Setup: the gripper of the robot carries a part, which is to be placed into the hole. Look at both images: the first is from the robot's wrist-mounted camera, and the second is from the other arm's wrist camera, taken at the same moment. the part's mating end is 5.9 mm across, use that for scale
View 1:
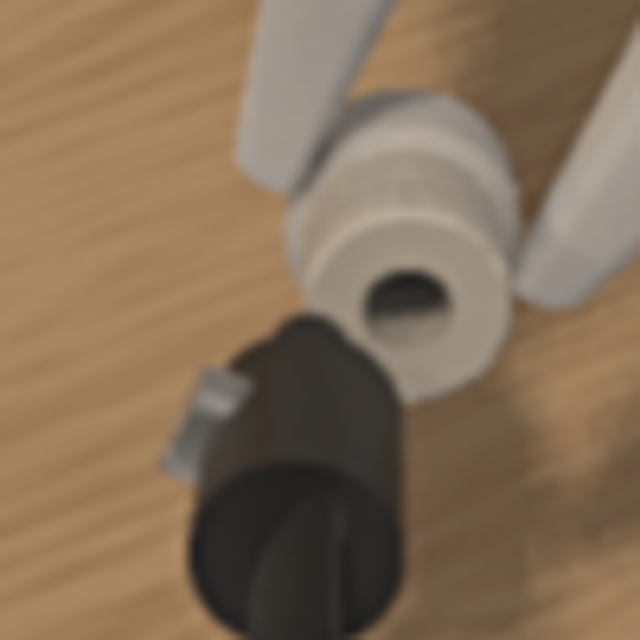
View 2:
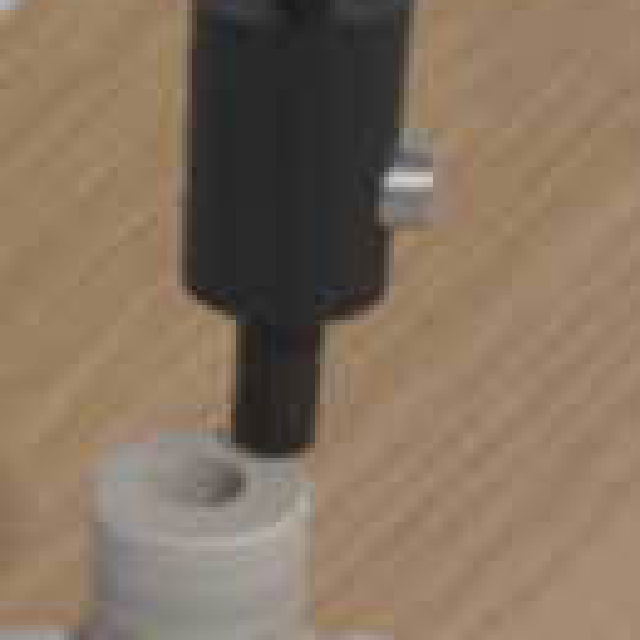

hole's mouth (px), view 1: (407, 310)
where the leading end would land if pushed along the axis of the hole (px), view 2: (273, 440)
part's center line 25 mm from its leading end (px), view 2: (295, 89)
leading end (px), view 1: (308, 347)
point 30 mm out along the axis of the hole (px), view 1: (422, 507)

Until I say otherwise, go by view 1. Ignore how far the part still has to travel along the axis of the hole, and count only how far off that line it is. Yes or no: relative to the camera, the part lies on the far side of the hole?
Yes

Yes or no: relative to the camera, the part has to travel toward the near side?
Yes
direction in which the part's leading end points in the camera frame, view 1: [0.11, -0.42, 0.90]
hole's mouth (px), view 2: (197, 481)
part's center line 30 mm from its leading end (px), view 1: (296, 549)
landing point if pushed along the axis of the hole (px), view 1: (308, 346)

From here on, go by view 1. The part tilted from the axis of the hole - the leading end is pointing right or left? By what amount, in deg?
right, 1°
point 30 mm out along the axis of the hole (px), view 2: (206, 47)
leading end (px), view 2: (273, 437)

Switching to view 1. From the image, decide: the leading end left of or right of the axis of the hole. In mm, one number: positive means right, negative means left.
-7.0

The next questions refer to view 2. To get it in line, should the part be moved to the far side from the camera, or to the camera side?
To the camera side, 5.6 mm.

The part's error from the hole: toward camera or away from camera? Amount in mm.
Away from camera, 5.6 mm.
